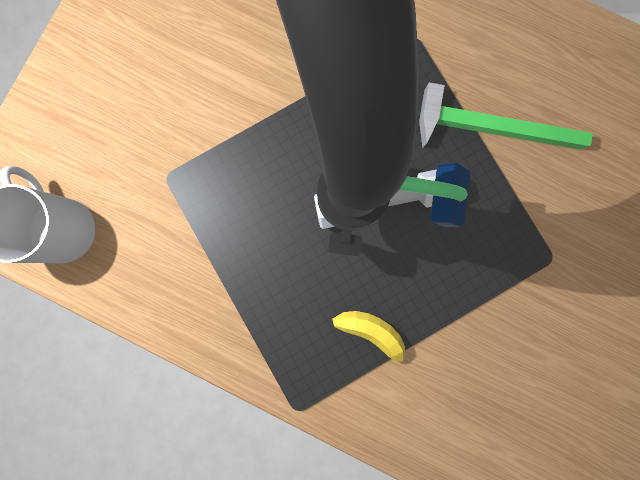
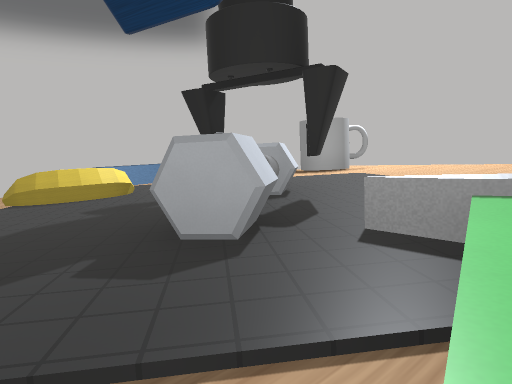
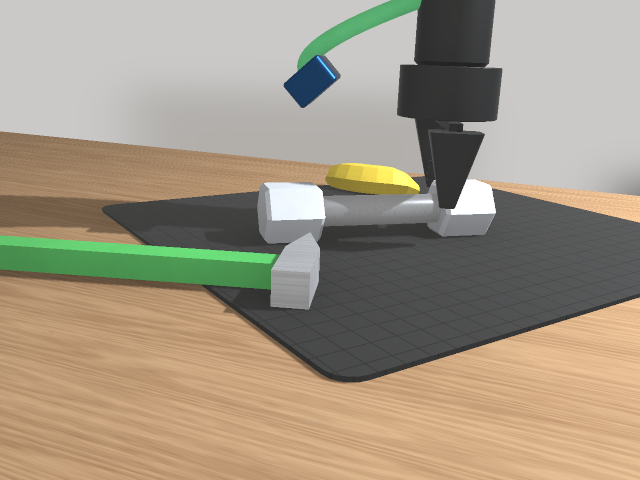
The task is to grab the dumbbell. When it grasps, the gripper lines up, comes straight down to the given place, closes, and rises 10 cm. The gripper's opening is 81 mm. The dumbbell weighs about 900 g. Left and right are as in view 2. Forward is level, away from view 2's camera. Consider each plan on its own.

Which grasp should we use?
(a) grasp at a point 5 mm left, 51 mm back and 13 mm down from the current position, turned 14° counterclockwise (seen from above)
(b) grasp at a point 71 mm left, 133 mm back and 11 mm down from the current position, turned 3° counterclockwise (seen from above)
(a)

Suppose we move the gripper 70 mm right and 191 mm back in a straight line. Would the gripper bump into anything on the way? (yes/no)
yes

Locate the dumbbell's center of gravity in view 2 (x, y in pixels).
[251, 173]
